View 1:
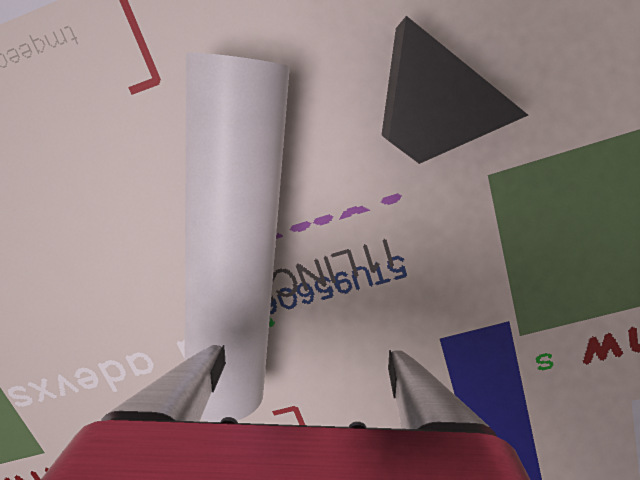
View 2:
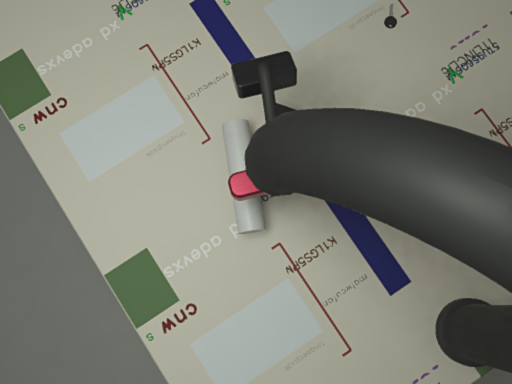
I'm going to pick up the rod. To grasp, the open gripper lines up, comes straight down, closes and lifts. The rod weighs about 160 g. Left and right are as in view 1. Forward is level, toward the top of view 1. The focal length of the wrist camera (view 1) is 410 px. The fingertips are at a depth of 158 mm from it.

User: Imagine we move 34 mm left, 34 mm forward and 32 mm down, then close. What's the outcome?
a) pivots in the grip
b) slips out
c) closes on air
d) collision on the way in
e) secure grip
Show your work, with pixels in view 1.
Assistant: Open fingertips: (162, 242) and (306, 245)
Their height above the table: 22 mm
Way in: clear.
The fingers overlap it by 17 mm from their tips.
Width at the pads: 39 mm
Once gripped, the pads press on it about 10° from head-on.
Weight: about 160 g
Center of mass: (230, 250), 5 mm horizontally from the middle of where it's gripped
The pads can hold that.
Answer: e

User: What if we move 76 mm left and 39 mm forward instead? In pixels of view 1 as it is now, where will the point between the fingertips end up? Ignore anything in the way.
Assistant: (95, 259)

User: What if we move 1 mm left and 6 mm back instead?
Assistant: (302, 369)

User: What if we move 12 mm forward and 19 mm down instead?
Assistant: (309, 304)

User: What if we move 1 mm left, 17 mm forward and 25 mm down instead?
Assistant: (306, 288)

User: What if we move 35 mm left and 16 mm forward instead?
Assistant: (211, 318)

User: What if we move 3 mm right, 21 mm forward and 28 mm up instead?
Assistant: (309, 350)
